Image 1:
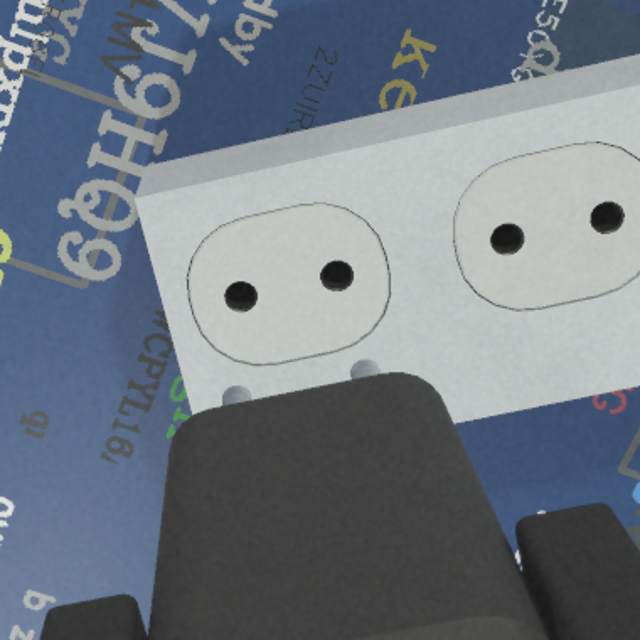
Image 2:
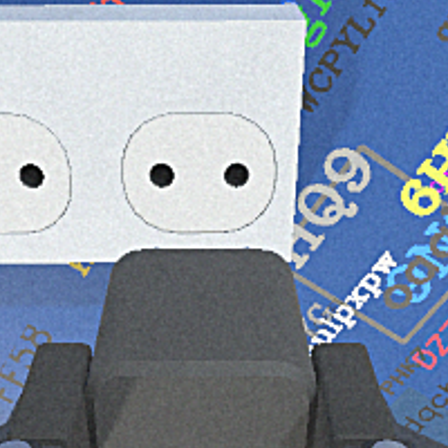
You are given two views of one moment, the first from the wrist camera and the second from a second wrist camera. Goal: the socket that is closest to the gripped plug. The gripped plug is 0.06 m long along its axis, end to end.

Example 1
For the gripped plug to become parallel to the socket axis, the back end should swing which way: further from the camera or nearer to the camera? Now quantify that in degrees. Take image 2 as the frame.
0 degrees

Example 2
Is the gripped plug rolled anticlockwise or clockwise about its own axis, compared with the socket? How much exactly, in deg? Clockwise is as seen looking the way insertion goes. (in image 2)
0 degrees

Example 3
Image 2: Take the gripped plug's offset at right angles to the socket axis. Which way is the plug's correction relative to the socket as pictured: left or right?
Left

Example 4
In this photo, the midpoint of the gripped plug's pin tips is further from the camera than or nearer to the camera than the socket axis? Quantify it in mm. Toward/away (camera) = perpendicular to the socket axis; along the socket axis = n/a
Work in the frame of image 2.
2.7 mm further

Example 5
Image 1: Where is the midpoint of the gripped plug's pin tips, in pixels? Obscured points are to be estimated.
[300, 384]

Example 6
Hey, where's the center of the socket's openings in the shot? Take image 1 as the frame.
[288, 286]

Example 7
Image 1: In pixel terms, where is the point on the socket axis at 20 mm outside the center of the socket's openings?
[296, 332]

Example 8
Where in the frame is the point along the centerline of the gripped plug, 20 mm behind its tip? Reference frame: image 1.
[313, 465]

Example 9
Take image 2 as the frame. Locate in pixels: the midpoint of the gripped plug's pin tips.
[201, 255]

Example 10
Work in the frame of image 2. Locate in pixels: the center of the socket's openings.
[199, 175]

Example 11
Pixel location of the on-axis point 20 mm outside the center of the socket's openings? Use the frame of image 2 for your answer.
[199, 204]

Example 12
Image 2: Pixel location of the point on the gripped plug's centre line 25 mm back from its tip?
[201, 312]

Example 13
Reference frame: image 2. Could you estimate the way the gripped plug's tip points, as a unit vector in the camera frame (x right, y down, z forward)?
[0.00, -0.55, 0.83]

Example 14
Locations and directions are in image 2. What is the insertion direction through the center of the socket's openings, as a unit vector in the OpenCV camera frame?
[0.00, -0.55, 0.83]

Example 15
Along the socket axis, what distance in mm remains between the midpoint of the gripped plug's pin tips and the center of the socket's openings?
42.3 mm

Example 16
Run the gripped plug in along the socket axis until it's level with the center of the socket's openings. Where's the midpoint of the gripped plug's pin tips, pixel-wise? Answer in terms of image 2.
[201, 185]

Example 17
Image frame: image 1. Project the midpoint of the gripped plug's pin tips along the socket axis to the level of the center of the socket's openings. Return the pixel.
[282, 274]

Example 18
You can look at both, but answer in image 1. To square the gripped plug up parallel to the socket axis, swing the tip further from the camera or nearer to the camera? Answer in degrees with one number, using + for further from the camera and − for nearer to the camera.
0
